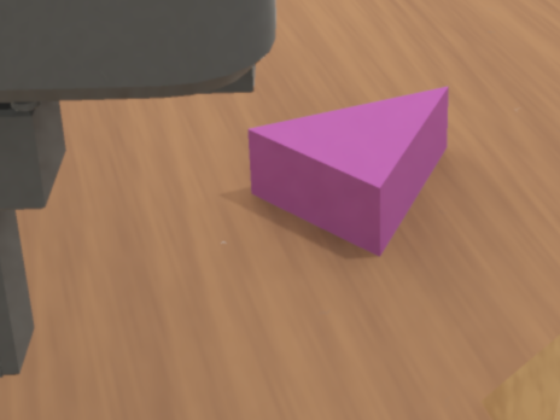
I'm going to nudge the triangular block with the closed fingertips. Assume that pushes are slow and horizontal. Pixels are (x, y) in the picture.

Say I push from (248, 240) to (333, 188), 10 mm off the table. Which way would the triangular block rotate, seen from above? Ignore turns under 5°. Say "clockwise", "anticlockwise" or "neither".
neither

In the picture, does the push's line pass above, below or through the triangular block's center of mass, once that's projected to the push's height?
Through it
